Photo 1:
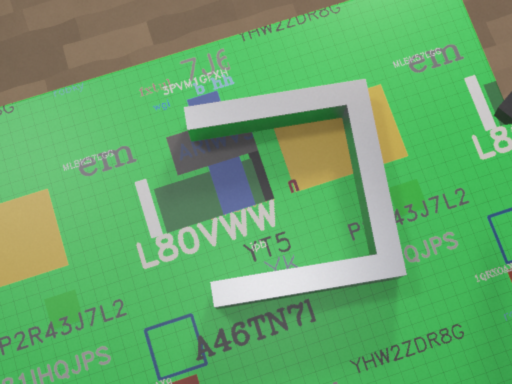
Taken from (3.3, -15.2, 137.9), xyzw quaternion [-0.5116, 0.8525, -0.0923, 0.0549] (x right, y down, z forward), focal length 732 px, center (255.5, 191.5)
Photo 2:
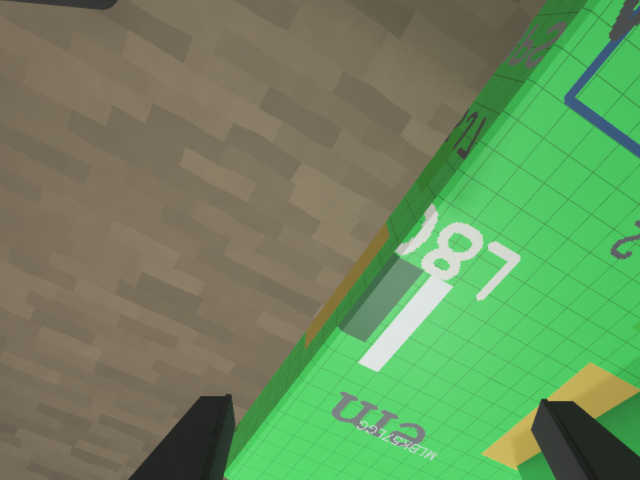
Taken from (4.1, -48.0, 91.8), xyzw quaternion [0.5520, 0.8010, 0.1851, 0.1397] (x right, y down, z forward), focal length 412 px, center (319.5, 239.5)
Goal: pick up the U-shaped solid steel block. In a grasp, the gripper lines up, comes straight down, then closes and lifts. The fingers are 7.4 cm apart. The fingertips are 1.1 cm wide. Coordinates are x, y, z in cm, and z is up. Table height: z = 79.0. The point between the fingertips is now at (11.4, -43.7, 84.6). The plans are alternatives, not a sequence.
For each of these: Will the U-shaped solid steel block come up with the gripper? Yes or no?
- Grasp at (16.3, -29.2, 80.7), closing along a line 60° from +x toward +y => No
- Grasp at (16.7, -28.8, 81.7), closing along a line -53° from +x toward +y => No
